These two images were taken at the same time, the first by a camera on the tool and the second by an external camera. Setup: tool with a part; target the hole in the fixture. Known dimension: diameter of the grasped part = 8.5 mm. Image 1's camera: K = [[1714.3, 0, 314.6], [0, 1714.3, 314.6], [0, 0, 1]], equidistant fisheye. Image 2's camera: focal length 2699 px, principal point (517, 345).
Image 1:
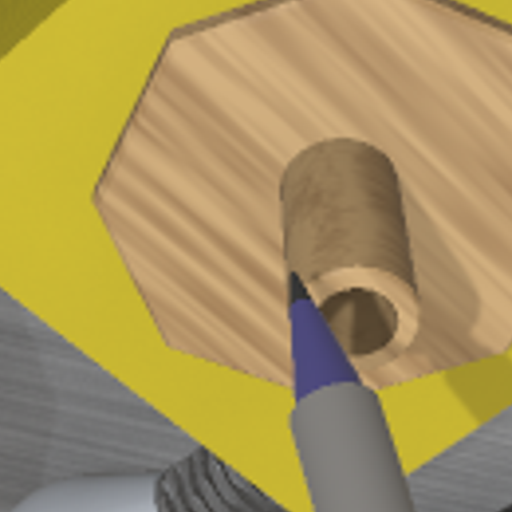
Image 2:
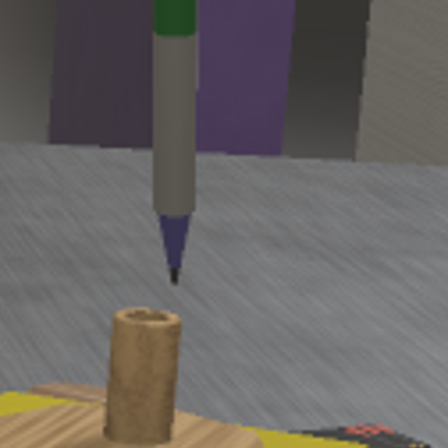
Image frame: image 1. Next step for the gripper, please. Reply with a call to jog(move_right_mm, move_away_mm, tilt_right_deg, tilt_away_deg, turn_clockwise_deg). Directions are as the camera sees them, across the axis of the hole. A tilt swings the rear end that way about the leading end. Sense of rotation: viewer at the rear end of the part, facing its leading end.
jog(5.7, 10.2, -9, -12, 0)
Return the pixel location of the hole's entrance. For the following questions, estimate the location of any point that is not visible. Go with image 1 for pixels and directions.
(355, 322)
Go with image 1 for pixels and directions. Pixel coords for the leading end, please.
(292, 274)
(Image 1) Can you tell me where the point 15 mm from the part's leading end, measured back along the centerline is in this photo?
(329, 394)
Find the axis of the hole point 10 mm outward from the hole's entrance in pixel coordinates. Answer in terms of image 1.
(362, 385)
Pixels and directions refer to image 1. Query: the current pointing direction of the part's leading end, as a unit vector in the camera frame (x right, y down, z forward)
[-0.23, -0.74, 0.63]
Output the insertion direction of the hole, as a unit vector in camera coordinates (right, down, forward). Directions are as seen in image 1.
[-0.05, -0.61, 0.79]
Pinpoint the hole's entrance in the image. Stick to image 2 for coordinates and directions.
(147, 316)
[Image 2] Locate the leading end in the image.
(174, 285)
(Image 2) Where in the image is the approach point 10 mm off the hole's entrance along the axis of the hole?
(151, 266)
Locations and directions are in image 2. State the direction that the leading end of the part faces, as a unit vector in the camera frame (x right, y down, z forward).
[-0.06, 0.89, 0.46]
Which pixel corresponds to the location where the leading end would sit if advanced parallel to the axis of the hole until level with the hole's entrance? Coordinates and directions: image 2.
(172, 307)
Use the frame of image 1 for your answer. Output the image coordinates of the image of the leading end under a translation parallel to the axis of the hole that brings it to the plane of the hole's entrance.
(290, 247)
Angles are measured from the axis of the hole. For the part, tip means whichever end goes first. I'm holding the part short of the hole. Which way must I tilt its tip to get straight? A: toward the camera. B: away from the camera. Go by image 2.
A
